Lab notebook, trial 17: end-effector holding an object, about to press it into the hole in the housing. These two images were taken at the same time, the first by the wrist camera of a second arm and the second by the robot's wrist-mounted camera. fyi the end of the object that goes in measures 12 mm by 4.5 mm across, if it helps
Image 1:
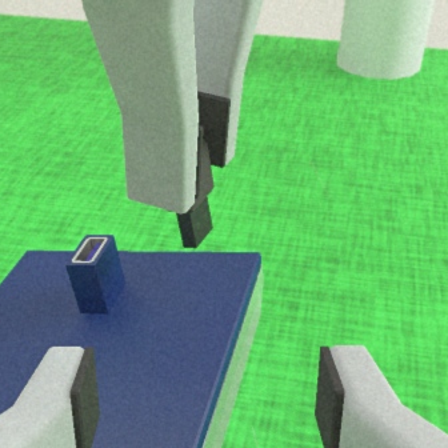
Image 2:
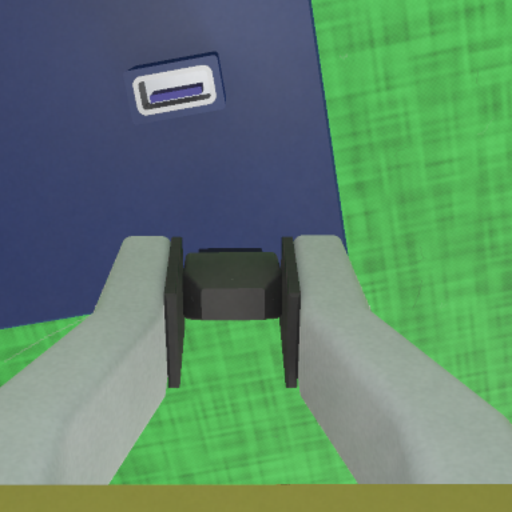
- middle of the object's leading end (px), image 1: [198, 238]
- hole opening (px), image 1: [90, 249]
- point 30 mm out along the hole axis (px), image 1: [63, 153]
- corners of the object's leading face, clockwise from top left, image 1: [199, 227], [213, 228], [197, 249], [182, 248]
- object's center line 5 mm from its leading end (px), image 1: [195, 222]
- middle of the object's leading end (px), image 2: [230, 259]
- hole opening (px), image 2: [174, 90]
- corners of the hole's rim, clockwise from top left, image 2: [137, 82], [206, 69], [211, 98], [143, 110]
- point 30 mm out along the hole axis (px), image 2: [162, 107]
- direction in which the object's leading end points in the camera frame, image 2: [-0.01, -0.23, 0.97]
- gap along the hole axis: 0.1 cm
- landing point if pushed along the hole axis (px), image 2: [230, 257]
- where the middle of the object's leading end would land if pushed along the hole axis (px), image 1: [199, 242]
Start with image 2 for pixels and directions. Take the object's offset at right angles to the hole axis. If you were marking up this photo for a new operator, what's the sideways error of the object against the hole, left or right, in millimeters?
Right, 10 mm
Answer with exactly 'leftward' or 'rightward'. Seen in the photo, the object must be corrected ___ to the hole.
leftward
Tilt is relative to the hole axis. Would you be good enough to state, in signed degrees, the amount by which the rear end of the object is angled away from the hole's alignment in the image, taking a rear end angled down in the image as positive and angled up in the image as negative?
-3°
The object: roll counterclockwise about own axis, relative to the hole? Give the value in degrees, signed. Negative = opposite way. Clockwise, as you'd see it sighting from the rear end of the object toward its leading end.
-10
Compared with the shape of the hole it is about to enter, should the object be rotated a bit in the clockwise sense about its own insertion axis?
No
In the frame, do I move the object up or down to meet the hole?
up
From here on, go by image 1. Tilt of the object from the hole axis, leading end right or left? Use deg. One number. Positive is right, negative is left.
2
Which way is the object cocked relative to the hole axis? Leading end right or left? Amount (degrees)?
right, 2°
